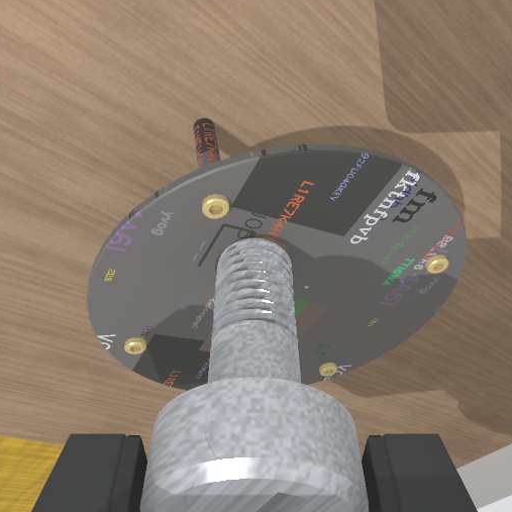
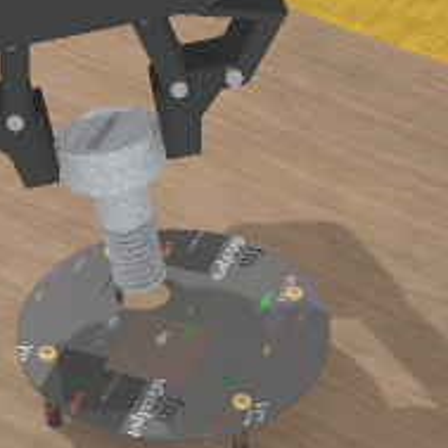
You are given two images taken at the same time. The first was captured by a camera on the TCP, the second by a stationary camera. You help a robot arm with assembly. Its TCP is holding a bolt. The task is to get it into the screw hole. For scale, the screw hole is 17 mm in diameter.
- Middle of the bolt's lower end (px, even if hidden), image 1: (254, 264)
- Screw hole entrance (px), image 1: (252, 263)
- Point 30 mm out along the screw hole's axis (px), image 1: (278, 391)
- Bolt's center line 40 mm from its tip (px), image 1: (254, 448)
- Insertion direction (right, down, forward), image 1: [-0.16, -0.68, 0.72]
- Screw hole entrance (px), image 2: (142, 291)
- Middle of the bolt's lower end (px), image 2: (141, 279)
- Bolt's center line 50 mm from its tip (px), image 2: (105, 131)
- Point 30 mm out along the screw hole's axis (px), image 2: (139, 210)
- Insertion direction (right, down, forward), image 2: [-0.02, 0.70, 0.72]
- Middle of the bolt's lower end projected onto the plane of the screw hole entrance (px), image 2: (141, 285)
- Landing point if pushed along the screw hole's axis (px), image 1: (252, 255)

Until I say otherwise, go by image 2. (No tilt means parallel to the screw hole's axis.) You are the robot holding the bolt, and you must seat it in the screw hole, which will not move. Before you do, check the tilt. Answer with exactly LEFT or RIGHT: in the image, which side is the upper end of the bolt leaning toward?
LEFT

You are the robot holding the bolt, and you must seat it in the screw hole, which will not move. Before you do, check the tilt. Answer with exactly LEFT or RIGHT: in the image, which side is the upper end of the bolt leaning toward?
LEFT

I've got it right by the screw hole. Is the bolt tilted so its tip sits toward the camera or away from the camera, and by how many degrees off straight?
Tip toward the camera, 6°

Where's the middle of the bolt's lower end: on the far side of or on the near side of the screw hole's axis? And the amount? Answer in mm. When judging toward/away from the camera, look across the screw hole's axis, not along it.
Far side, 2.7 mm

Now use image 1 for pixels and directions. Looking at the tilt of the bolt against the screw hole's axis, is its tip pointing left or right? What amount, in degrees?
Right, 8°
